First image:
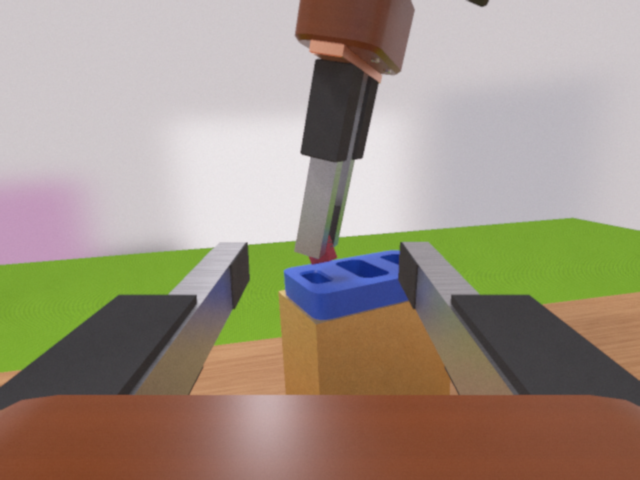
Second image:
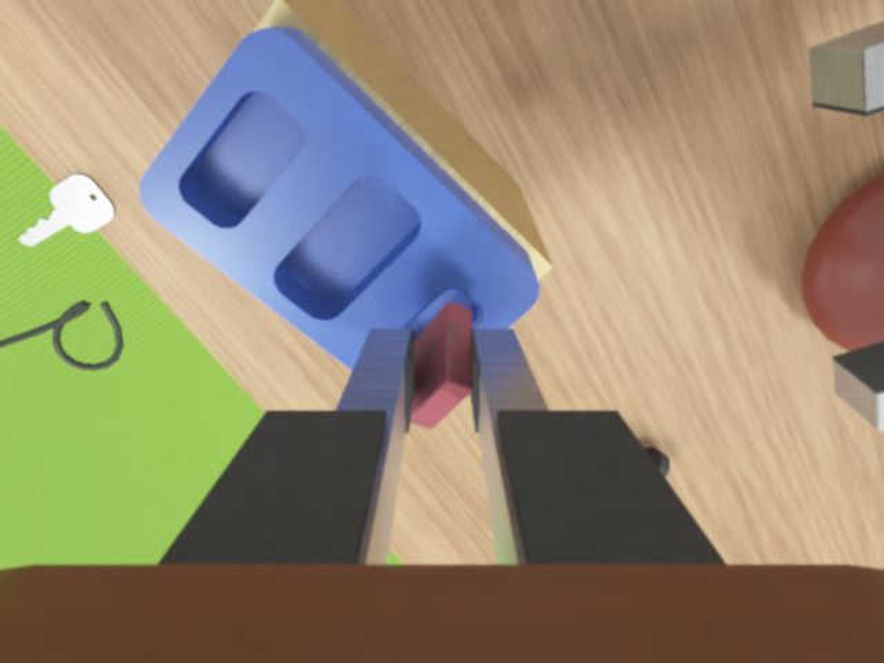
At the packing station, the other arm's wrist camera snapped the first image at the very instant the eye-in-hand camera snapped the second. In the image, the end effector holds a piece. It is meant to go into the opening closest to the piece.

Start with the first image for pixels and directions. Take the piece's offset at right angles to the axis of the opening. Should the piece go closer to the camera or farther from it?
Farther
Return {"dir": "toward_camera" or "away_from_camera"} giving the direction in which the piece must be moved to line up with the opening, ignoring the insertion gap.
{"dir": "away_from_camera"}
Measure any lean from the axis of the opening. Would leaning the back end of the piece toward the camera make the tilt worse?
No
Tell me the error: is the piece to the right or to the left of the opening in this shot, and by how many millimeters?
To the right, 6.4 millimeters
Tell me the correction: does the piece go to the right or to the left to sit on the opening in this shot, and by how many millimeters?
To the left, 6.4 millimeters
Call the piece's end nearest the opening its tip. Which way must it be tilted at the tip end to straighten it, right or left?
left
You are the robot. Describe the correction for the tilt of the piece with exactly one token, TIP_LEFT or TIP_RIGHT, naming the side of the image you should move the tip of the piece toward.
TIP_LEFT
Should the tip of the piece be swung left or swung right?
It should be swung left.
